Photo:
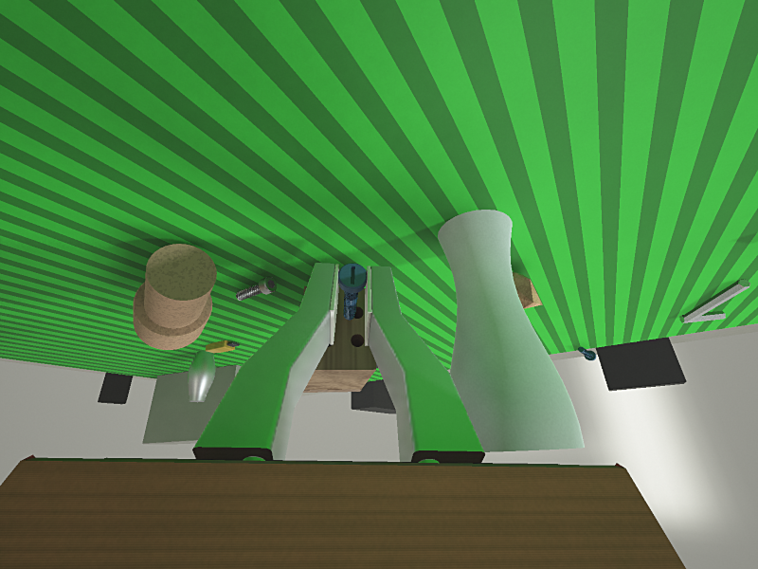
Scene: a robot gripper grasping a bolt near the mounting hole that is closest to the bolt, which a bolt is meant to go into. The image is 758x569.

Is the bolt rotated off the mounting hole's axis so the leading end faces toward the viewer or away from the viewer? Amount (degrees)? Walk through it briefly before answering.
If it were straight, the bolt would be seen about 21° from end-on
It's seen about 20° from end-on
Its rear end leans 21 - 20 = 1° toward the viewer, so its leading end points away from the viewer
Answer: 1 degree away

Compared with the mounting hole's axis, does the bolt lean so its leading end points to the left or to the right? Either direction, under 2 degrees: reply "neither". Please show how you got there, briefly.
Leading end at (349, 314)
30 mm back along its center line: (351, 290)
If it were straight, that would be at (355, 289)
The difference has a component of 4.1 px to the left
At about 2.37 px/mm, that's 4.1 / 2.37 = 1.7 mm
Its rear end leans asin(1.7 / 30) = 3° that way, so its leading end points to the right
Answer: Right

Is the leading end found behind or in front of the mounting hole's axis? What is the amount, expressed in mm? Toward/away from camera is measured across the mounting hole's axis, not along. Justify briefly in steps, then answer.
Leading end at (349, 314), mounting hole at (357, 312)
Gap along the axis ≈ 0.3 mm
Pushed straight in, it lands at (349, 314)
Its miss has a component of 4.4 px toward the viewer
Scale that way ≈ 1.87 px/mm
Offset = 4.4 / 1.87 = 2.4 mm
Answer: 2.4 mm in front

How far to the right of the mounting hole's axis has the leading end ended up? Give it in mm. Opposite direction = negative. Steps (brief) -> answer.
Leading end at (349, 314), mounting hole at (357, 312)
Gap along the axis ≈ 0.3 mm
Pushed straight in, it lands at (349, 314)
Its miss has a component of 6.8 px to the left
Scale that way ≈ 2.0 px/mm
Offset = 6.8 / 2.0 = 3.4 mm
Answer: -3.4
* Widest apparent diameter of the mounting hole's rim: 13 px
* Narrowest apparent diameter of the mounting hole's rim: 12 px
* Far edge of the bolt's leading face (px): (350, 309)
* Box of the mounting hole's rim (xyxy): [350, 306, 363, 318]
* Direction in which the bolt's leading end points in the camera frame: [-0.11, 0.42, 0.90]
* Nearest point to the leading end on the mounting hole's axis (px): (357, 312)
